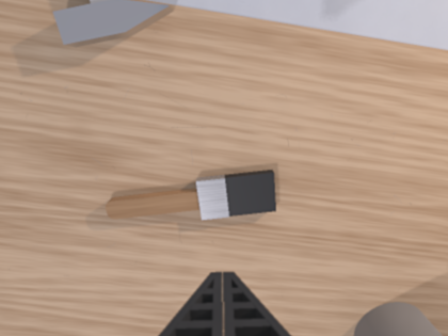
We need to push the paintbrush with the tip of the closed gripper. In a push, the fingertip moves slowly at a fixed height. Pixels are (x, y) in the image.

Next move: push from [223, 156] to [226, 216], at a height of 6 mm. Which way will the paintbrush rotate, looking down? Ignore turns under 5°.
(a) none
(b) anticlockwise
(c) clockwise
c
